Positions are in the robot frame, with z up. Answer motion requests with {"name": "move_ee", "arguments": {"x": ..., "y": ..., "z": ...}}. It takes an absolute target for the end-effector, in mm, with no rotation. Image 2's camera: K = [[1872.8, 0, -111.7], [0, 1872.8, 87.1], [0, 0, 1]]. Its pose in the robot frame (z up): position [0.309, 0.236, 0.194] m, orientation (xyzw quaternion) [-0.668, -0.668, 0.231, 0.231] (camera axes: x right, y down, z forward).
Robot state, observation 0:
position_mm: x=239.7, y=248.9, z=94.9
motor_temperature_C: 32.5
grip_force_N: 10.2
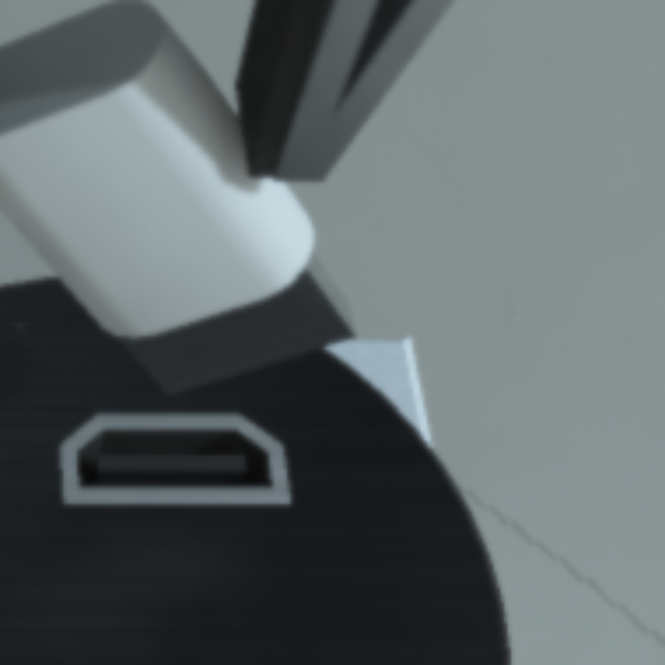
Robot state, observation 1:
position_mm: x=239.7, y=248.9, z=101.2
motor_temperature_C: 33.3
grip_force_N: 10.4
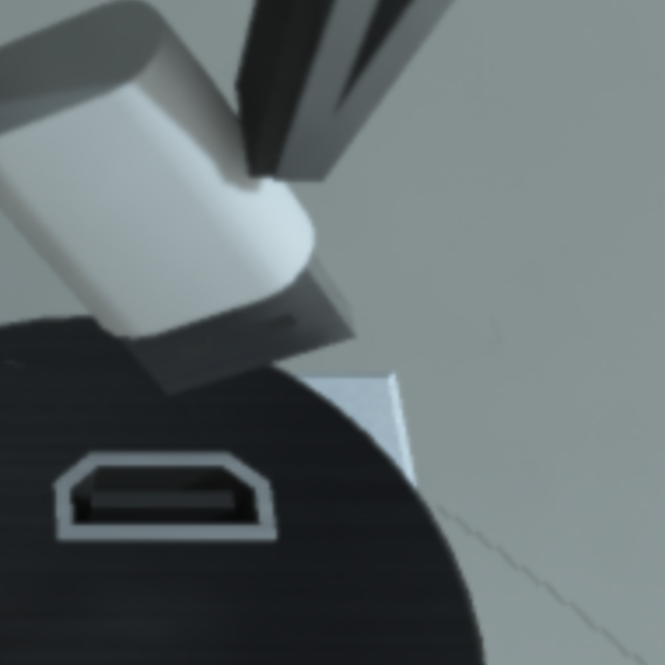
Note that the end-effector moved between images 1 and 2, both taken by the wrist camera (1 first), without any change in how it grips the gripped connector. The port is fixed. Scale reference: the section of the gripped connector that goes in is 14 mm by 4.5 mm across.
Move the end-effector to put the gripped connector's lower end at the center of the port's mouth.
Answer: {"name": "move_ee", "arguments": {"x": 241.3, "y": 244.4, "z": 80.5}}
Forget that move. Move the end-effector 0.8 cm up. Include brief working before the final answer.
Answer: Now at x=239.7, y=248.9, z=101.2
Move by x=0.0, y=0.0, z=8.0
x: 239.7 + 0.0 = 239.7
y: 248.9 + 0.0 = 248.9
z: 101.2 + 8.0 = 109.2
Final answer: {"name": "move_ee", "arguments": {"x": 239.7, "y": 248.9, "z": 109.2}}
